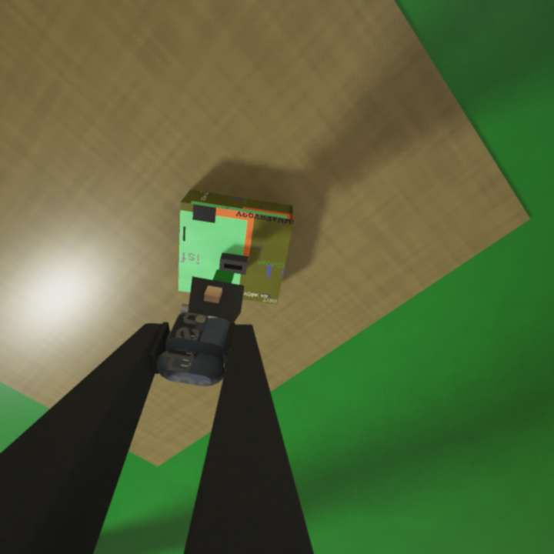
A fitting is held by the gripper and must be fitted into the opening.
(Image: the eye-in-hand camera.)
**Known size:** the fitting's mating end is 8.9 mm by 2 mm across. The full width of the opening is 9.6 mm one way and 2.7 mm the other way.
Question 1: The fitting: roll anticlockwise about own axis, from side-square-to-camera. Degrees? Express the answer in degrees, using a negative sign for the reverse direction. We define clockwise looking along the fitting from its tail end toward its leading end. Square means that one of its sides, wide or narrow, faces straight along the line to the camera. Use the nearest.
12
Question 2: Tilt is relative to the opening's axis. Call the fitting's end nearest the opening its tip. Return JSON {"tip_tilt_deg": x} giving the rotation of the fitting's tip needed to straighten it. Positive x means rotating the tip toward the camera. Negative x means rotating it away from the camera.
{"tip_tilt_deg": -6}
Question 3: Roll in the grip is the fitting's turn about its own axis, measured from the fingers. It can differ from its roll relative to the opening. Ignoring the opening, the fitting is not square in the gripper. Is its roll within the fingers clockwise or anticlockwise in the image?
Clockwise
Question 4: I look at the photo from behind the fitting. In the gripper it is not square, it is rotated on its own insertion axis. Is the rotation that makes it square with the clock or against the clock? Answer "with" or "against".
against
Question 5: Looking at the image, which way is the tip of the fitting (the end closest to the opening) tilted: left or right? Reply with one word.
right
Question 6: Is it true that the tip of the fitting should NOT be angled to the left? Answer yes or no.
no
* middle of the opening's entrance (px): (233, 266)
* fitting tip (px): (225, 272)
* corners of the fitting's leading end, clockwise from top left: (217, 269), (234, 272), (233, 275), (216, 272)
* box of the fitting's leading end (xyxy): [216, 269, 234, 275]
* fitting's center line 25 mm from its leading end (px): (213, 304)
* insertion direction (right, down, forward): [0.01, -0.50, 0.86]
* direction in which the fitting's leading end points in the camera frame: [0.08, -0.57, 0.82]
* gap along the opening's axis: 8.7 mm
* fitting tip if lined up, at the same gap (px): (231, 275)
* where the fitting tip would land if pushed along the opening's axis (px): (227, 264)
